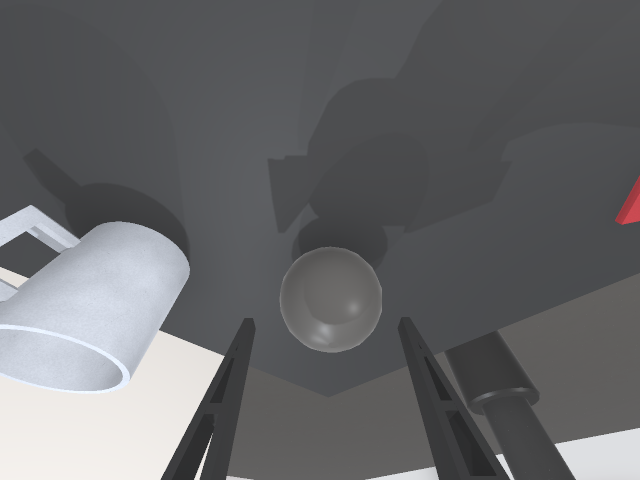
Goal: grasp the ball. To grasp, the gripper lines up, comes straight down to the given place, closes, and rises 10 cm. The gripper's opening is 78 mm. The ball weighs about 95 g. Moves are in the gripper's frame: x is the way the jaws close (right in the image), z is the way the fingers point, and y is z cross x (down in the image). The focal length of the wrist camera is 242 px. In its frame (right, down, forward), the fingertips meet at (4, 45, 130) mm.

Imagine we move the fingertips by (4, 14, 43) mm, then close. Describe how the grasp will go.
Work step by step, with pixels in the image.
Open fingertips: (275, 280) and (384, 280)
Their height above the table: 19 mm
Way in: clear.
The fingers overlap it by 48 mm from their tips.
Width at the pads: 67 mm
Once gripped, the pads press on it head-on.
Weight: about 95 g
Center of mass: (330, 296), 1 mm horizontally from the middle of where it's gripped
The pads can hold that.
Answer: It's held firmly, and lifts cleanly.

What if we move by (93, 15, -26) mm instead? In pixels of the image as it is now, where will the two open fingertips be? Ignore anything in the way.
(436, 385) and (590, 384)

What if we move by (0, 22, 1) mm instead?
(260, 343) and (391, 343)

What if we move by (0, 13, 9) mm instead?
(260, 323) and (390, 322)

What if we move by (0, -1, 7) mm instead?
(256, 312) and (396, 311)

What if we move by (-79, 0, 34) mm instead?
(141, 277) and (263, 277)

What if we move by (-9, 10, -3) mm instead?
(240, 340) and (381, 339)

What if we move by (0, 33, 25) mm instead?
(268, 320) and (379, 319)

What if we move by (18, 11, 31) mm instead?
(292, 292) and (409, 292)
